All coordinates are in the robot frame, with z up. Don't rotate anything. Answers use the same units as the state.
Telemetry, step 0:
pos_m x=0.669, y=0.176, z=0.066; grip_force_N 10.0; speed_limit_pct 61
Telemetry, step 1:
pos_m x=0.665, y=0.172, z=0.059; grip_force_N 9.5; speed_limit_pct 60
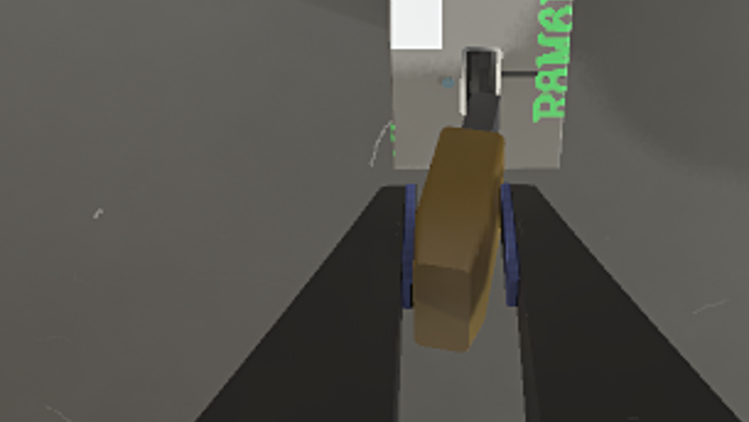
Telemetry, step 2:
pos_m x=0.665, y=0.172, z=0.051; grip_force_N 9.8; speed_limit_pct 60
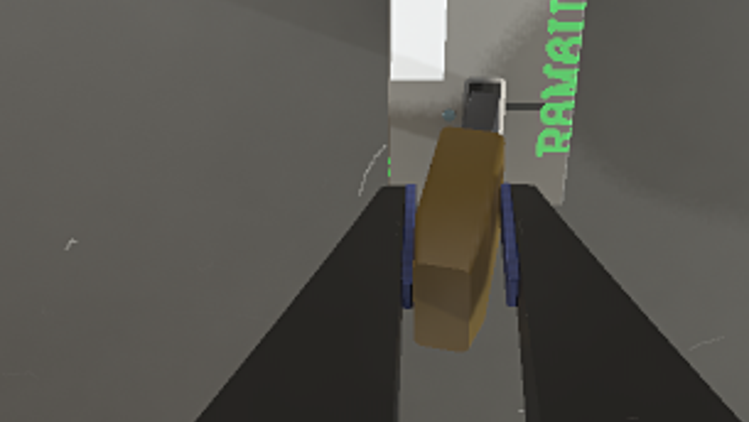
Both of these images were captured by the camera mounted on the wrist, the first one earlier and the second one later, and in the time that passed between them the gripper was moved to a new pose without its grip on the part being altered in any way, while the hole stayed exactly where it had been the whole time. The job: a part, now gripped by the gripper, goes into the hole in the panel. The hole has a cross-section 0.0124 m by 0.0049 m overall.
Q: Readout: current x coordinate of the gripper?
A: 0.665 m
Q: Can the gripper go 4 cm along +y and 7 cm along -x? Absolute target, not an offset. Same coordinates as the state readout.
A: x=0.595, y=0.212, z=0.051
